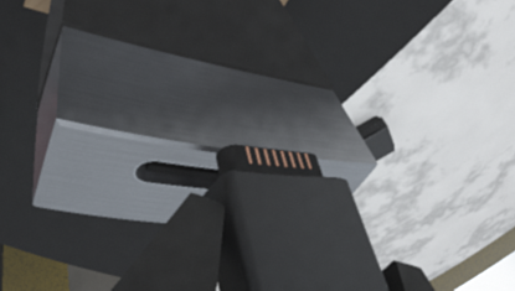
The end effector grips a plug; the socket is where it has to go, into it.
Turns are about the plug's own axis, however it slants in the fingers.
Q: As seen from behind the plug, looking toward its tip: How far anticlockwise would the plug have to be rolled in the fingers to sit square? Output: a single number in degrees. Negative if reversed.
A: 4
